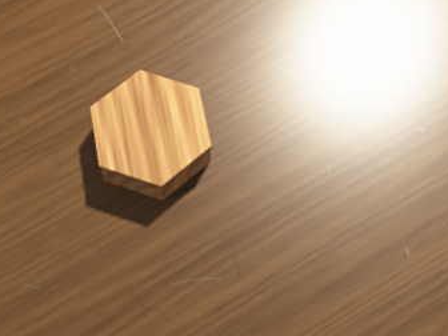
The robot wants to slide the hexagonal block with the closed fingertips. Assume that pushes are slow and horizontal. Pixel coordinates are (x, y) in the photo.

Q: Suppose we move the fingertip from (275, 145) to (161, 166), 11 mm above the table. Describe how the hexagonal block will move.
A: It slides, and turns clockwise by about 45° (seen from above).
